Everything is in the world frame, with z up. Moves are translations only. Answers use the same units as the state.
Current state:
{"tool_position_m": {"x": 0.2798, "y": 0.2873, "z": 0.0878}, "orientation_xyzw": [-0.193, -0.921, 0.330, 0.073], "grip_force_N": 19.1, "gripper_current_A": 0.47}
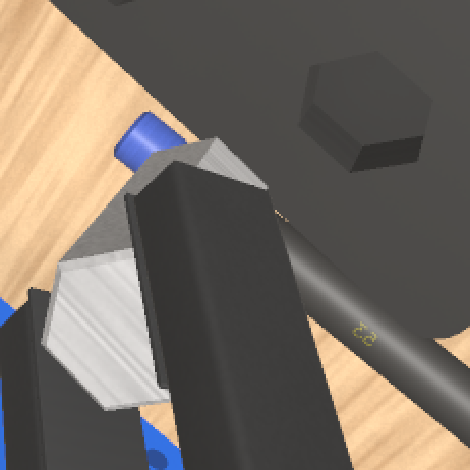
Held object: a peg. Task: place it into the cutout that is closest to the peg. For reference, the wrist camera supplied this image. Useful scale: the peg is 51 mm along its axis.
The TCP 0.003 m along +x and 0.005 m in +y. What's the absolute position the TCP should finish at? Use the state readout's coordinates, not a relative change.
{"x": 0.2828, "y": 0.2923, "z": 0.0878}

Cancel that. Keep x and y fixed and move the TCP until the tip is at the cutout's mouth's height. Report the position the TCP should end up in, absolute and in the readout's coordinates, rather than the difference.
{"x": 0.2798, "y": 0.2873, "z": 0.0506}
